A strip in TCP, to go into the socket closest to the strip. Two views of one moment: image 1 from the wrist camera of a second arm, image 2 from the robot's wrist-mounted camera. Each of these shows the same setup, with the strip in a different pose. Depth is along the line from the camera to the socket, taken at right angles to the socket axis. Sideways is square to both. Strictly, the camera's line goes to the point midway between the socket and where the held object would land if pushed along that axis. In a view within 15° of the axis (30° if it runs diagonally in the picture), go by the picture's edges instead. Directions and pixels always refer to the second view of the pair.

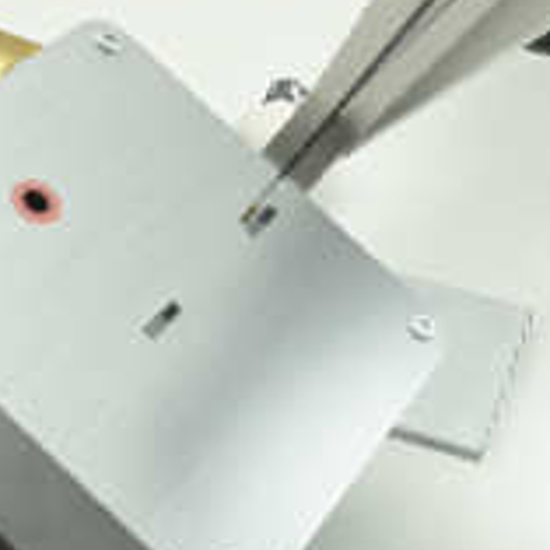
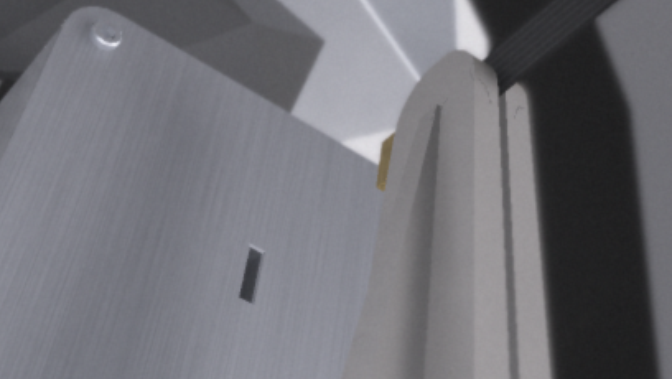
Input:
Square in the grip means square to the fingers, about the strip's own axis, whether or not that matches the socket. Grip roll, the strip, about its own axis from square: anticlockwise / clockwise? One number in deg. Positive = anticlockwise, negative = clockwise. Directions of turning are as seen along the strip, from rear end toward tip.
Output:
0

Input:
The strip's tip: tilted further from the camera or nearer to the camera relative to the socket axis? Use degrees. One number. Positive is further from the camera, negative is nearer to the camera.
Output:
0

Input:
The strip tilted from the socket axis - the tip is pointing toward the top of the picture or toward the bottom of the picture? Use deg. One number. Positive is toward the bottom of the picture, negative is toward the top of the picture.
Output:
0

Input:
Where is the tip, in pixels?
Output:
(382, 166)

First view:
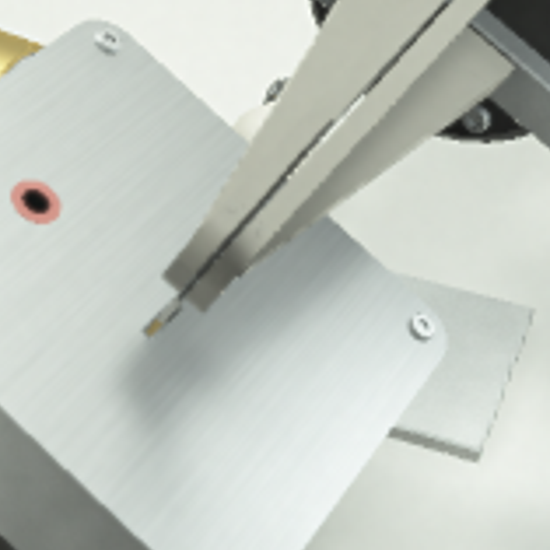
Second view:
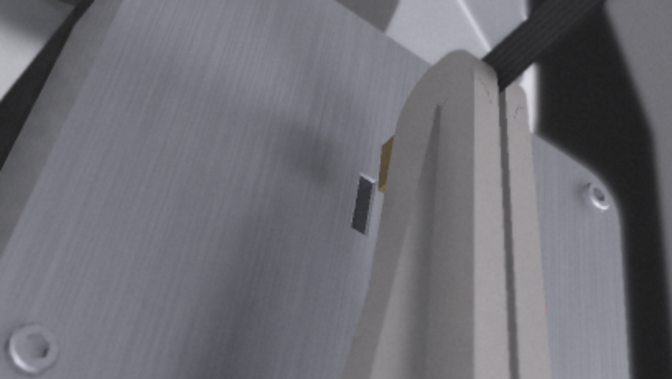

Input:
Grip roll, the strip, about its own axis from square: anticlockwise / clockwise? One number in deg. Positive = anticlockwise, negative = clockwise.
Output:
0

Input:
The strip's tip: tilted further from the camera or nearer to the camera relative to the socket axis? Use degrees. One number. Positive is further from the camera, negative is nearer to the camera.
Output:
-2

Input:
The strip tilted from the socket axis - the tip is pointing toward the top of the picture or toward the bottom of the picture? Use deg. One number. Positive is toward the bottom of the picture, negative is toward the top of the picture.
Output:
2

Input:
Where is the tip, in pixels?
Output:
(383, 169)

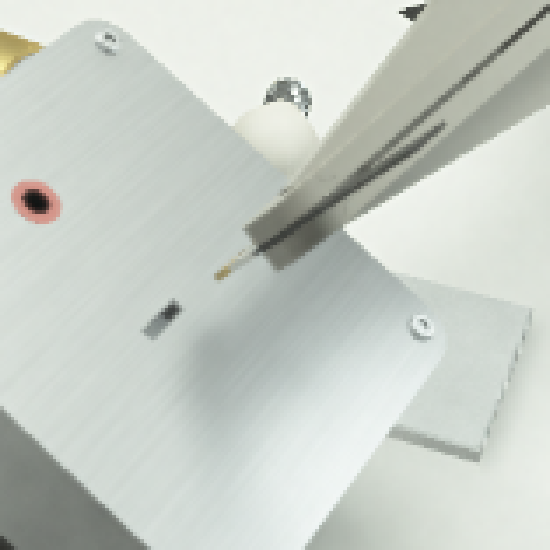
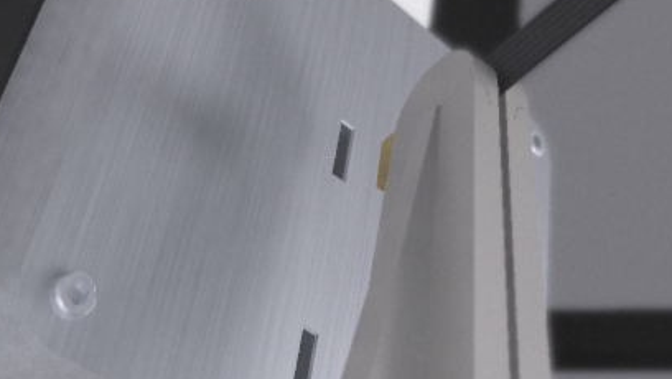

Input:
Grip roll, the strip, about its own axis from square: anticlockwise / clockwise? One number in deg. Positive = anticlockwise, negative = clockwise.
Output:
0

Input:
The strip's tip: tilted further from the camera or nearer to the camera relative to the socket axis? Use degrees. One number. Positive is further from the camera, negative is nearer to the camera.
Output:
2

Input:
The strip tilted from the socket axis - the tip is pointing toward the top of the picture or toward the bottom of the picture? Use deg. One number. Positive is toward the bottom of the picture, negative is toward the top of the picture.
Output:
12

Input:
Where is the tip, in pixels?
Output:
(382, 166)
